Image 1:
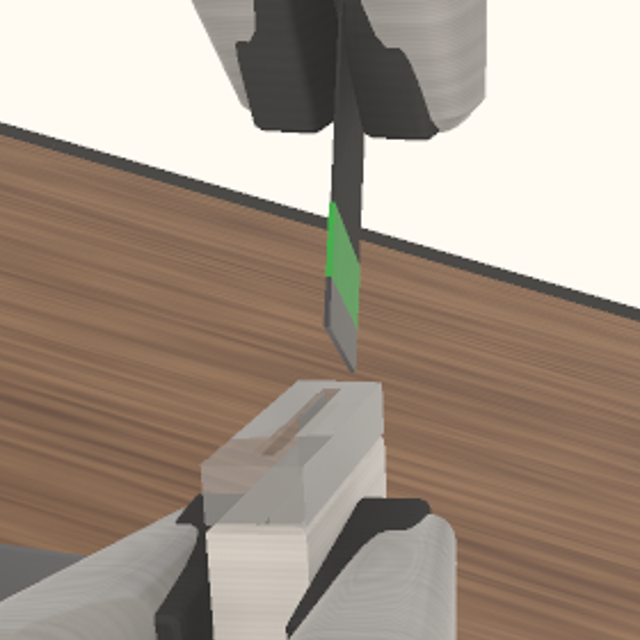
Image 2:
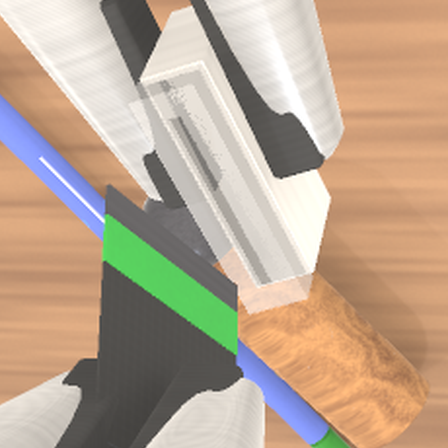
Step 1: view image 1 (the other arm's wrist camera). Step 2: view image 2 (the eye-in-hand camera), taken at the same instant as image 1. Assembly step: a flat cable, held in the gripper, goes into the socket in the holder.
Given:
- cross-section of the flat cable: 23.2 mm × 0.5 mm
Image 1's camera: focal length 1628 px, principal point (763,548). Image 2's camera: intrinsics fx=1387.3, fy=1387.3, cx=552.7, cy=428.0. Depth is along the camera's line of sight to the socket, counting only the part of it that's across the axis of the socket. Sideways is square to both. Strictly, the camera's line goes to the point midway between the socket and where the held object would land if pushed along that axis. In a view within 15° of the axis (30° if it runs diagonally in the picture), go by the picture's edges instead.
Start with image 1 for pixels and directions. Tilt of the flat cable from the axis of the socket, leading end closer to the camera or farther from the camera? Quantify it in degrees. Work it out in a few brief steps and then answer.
If it were straight, the flat cable would be seen about 78° from end-on
It's seen about 99° from end-on
Its tail end leans 99 - 78 = 21° farther from the camera, so its leading end points closer to the camera
Answer: 21° closer
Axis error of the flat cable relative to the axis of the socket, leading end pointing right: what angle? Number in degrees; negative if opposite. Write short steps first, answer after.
Leading end at (340,351)
20 mm back along its center line: (350,124)
If it were straight, that would be at (328,113)
The difference has a component of 23.1 px right
At about 12.15 px/mm, that's 23.1 / 12.15 = 1.9 mm
Its tail end leans asin(1.9 / 20) = 5° that way, so its leading end points left
Answer: -5
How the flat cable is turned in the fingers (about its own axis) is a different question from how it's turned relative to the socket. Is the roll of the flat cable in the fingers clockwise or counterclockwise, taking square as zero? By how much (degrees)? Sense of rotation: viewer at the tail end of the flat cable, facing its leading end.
27° counterclockwise
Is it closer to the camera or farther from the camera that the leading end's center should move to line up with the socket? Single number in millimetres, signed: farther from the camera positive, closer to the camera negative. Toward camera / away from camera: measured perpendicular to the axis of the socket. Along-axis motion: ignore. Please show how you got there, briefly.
Image 1: leading end at (340,351), socket at (300,419)
Image 2: leading end at (175,238), socket at (222,206)
Let g be the gap along the axis, d the offset away from image 1's camera, and s the offset to the right in image 1
s ≈ 3.7 mm
In image 1 it looks 5.7 mm out along the axis: 0.97 g + 0.24 d = 5.7
In image 2 it looks -3.8 mm across the axis (right is positive): 0.83 d - 0.56 s = -3.8
Solving: g = 6.4 mm, d = -2.1 mm
Answer: 2.1
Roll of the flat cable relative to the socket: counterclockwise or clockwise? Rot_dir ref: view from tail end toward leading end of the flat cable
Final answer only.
Counterclockwise
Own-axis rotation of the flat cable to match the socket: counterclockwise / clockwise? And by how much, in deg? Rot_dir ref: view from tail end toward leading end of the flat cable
7° clockwise
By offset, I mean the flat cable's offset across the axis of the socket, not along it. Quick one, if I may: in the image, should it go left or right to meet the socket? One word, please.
left
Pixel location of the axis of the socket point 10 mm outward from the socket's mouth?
(293,306)
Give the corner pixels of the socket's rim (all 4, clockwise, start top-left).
(255,455), (325,388), (338,389), (270,455)
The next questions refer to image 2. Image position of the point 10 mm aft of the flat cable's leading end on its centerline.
(173,311)
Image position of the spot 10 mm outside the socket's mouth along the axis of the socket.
(206,254)
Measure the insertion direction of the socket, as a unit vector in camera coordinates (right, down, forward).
[0.00, -0.66, 0.75]
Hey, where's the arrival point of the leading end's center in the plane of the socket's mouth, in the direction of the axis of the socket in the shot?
(186,207)
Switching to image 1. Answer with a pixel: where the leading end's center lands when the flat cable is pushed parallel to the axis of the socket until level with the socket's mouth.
(344,423)
